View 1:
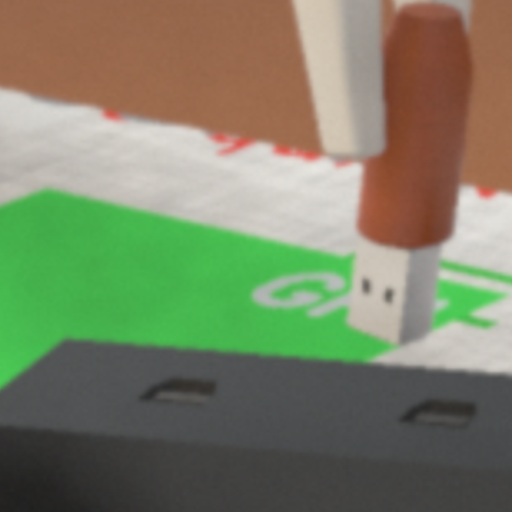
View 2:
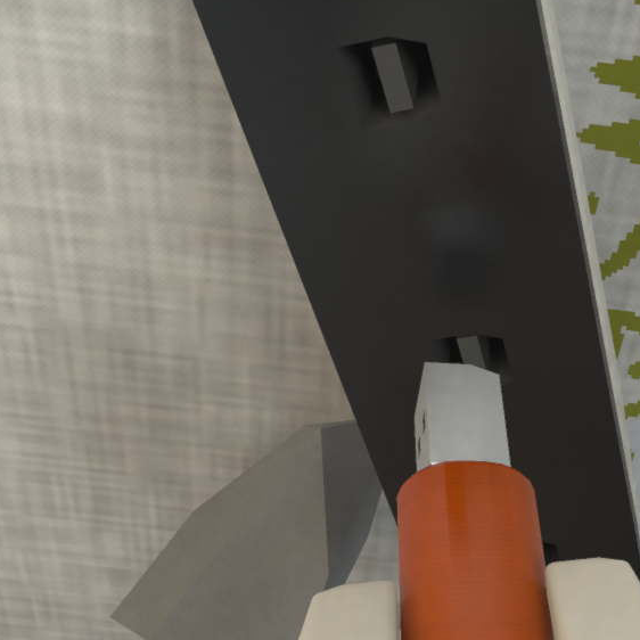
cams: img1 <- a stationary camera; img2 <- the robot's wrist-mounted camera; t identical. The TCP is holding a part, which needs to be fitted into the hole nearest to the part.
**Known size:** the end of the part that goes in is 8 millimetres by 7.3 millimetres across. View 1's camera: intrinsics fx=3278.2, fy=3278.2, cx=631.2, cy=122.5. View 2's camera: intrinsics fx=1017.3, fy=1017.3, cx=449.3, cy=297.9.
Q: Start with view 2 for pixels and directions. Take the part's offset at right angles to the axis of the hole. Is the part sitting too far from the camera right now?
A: No
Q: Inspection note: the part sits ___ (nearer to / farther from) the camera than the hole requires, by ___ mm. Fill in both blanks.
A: Nearer to, 5.1 mm
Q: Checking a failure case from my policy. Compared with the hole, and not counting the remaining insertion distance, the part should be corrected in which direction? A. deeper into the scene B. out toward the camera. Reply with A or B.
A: A
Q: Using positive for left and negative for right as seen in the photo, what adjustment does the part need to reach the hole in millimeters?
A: -1.6 mm
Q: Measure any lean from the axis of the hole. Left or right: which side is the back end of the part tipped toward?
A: Right
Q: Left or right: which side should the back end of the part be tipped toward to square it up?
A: Left
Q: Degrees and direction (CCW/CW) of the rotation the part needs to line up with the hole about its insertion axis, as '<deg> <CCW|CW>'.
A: 21.3 CCW
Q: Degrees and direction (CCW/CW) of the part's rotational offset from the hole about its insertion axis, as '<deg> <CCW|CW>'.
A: 21.3 CW
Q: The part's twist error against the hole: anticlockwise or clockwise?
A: The twist error is clockwise.
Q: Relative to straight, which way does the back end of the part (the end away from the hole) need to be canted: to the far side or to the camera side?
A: Camera side
